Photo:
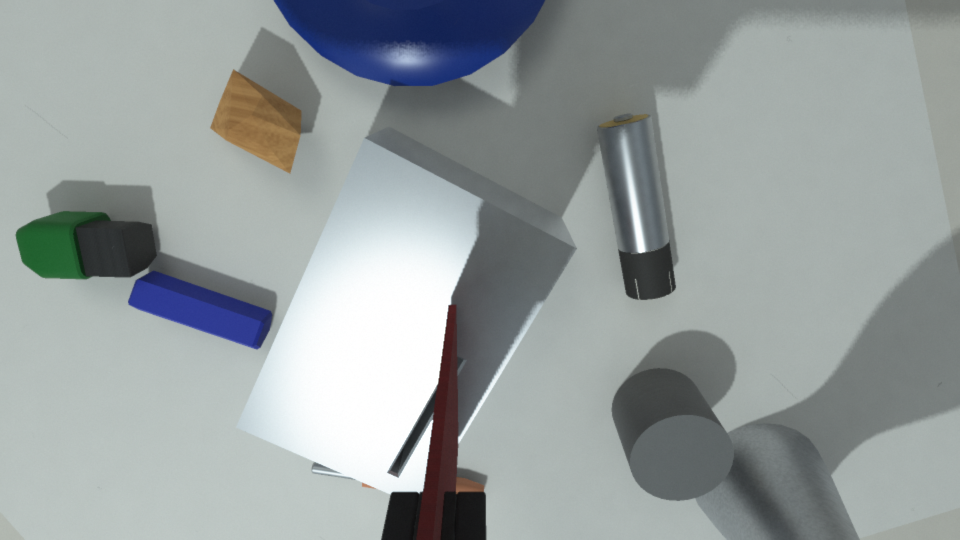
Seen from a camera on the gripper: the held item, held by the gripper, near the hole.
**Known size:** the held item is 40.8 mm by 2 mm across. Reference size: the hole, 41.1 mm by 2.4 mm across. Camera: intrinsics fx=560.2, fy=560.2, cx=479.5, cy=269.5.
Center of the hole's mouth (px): (425, 418)
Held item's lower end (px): (453, 376)
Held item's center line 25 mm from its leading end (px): (448, 435)
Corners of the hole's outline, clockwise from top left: (455, 357), (463, 361), (397, 475), (389, 472)
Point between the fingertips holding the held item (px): (439, 538)
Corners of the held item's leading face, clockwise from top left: (448, 304), (456, 304), (458, 441), (451, 441)
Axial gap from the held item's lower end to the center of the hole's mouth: 2 mm
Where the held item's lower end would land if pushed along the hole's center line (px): (454, 373)
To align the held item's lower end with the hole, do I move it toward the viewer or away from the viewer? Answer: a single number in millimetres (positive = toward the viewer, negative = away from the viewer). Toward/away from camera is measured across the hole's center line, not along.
-15
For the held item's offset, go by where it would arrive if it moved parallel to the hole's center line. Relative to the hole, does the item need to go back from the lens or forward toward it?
Back from the lens, 15 mm.
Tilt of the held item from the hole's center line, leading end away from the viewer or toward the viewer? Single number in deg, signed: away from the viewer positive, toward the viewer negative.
-0.5
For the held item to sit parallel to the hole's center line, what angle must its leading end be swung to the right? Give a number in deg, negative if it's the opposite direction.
+1.5
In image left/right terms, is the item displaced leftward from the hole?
No
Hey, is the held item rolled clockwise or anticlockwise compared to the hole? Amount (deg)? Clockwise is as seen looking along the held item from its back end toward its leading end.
27.6° anticlockwise
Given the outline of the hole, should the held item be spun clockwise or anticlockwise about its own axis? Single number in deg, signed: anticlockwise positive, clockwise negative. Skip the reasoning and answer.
-27.6
